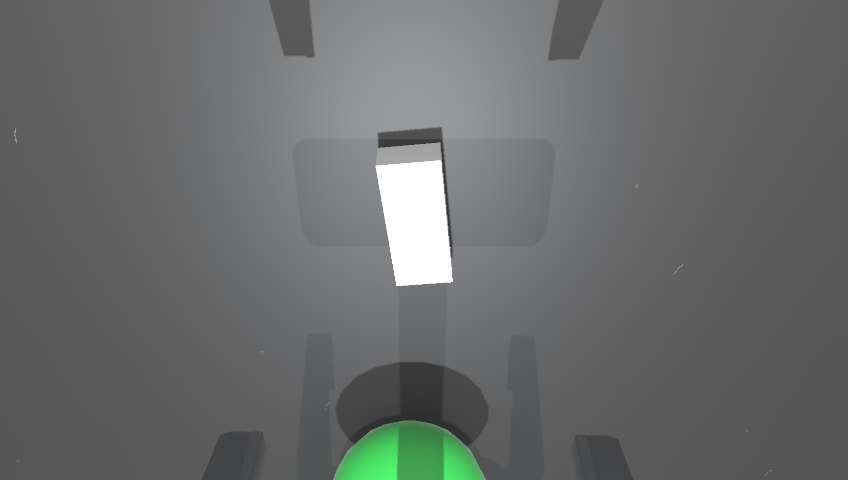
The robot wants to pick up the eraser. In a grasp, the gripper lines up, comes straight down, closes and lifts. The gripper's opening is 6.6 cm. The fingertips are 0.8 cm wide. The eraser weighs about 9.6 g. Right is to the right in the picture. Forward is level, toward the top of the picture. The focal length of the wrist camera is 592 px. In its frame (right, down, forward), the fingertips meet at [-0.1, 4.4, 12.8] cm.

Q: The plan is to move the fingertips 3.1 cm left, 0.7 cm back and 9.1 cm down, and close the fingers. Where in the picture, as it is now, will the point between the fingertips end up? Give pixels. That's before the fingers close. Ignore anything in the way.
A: [331, 218]

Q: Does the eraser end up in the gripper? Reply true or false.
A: false

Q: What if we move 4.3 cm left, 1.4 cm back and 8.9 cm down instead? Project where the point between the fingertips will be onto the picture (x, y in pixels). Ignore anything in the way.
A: [297, 237]
